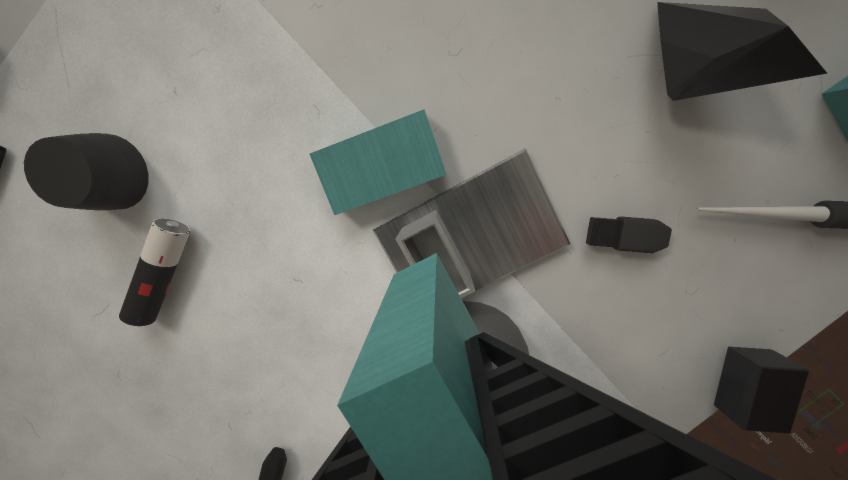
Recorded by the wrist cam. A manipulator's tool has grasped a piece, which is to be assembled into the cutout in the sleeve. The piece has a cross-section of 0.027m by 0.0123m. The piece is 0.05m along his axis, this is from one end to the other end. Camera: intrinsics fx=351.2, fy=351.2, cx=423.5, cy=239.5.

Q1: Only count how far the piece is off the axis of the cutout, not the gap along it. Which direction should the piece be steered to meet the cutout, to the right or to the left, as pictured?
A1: It should be steered to the left.
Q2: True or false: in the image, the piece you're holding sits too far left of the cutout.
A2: False
